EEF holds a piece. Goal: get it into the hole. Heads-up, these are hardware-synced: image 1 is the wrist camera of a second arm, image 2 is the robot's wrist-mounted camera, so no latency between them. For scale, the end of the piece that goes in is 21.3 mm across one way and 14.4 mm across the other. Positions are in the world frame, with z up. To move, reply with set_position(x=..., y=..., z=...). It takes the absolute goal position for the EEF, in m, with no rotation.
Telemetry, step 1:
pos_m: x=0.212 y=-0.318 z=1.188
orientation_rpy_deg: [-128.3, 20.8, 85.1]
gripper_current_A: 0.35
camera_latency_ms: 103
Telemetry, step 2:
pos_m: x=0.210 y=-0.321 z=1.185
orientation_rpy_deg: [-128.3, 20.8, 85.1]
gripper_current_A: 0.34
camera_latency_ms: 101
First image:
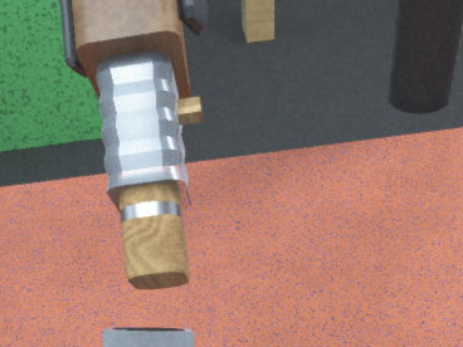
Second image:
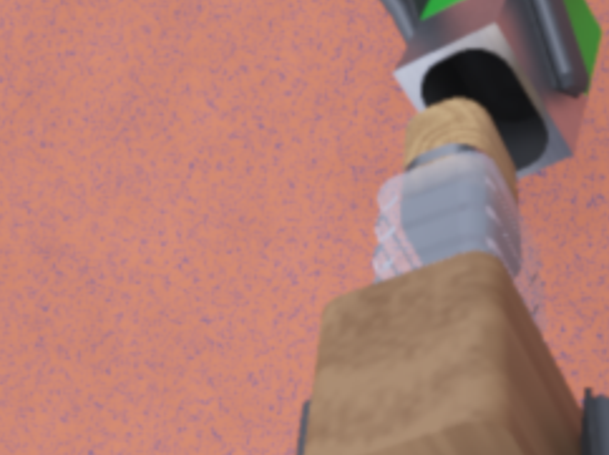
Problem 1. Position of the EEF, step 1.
x=0.212 y=-0.318 z=1.188

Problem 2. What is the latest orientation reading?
[-128.3, 20.8, 85.1]
